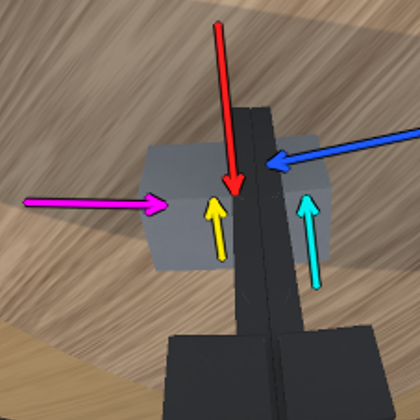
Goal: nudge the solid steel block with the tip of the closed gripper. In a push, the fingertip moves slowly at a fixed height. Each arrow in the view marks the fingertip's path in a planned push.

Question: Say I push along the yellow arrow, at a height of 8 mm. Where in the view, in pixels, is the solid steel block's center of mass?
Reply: (237, 204)

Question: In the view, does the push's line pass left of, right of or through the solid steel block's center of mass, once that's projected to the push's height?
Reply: Left of it

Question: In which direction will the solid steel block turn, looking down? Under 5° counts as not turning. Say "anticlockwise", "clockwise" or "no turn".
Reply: clockwise
